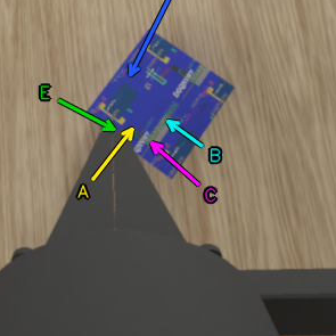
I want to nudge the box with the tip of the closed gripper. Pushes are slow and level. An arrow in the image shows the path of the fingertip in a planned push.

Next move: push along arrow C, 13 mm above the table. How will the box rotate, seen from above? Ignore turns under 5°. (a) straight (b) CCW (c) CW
c
